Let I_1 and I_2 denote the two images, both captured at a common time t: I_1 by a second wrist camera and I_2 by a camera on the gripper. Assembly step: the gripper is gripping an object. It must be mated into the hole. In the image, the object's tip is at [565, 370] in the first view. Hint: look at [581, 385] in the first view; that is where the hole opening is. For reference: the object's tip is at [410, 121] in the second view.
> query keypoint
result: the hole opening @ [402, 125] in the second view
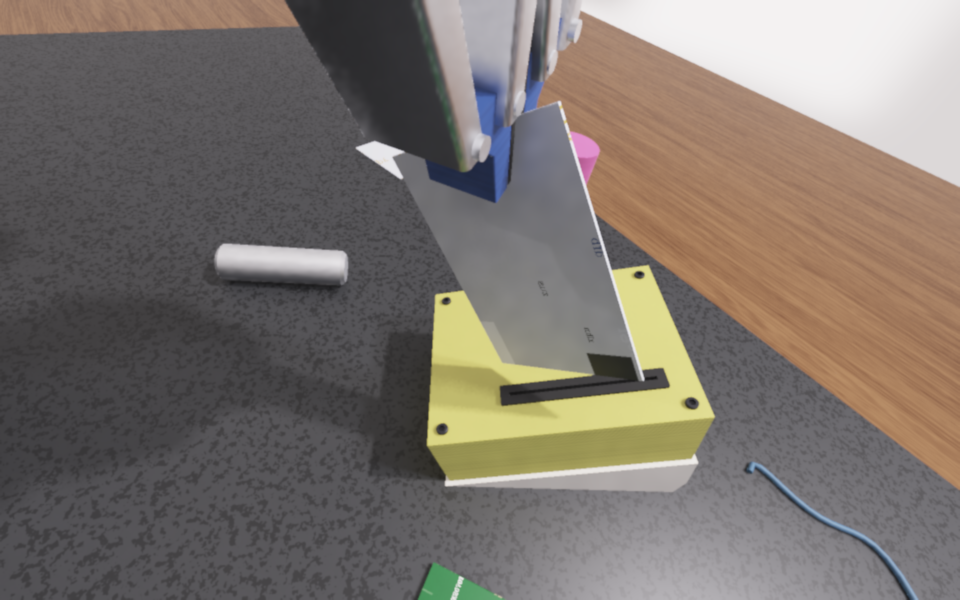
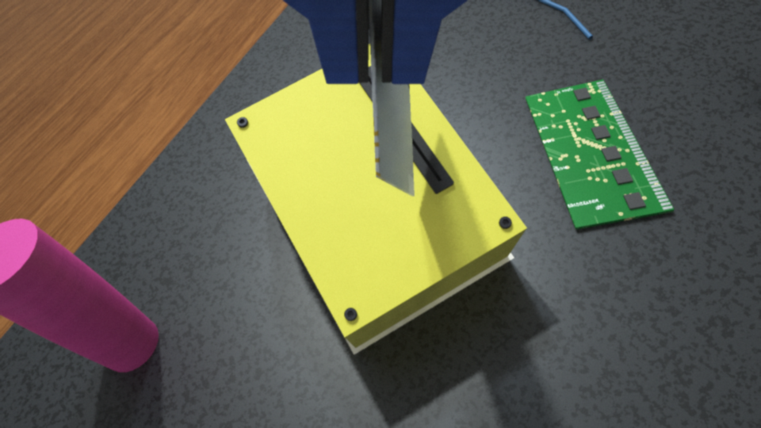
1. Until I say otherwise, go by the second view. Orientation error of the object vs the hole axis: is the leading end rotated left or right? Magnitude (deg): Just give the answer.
Right, 5°

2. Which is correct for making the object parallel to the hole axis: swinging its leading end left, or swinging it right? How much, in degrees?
Left, 5°

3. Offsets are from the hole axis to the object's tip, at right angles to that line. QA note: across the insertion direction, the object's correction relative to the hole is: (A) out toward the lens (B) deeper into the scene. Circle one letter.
B

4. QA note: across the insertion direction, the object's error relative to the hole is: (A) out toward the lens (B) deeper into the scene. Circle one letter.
A

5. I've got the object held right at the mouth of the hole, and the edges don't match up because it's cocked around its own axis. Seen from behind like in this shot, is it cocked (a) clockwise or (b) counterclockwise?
a

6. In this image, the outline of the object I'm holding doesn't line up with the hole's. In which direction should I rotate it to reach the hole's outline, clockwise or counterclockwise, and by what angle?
Counterclockwise, 30°.

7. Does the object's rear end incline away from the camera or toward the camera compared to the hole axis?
Toward

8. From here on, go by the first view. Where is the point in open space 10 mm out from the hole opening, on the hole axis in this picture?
[582, 371]

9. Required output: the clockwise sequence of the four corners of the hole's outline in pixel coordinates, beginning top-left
[511, 392], [654, 376], [655, 379], [511, 395]

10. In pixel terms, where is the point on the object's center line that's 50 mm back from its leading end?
[514, 252]

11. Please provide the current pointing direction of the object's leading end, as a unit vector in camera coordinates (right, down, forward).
[0.40, 0.77, 0.50]

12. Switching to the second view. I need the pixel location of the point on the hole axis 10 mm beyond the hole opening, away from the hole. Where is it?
[401, 112]

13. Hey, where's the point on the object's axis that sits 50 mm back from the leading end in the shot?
[393, 85]

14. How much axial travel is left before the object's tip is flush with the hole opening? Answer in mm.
11.9 mm

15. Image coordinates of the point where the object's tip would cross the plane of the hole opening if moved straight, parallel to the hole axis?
[410, 137]

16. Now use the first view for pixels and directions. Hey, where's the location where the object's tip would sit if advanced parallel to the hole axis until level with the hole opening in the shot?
[565, 387]

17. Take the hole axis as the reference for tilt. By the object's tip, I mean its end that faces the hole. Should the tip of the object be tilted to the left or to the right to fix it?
The tip should be tilted to the left.

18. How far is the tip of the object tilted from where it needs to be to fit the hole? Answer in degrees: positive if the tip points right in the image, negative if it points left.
+16°
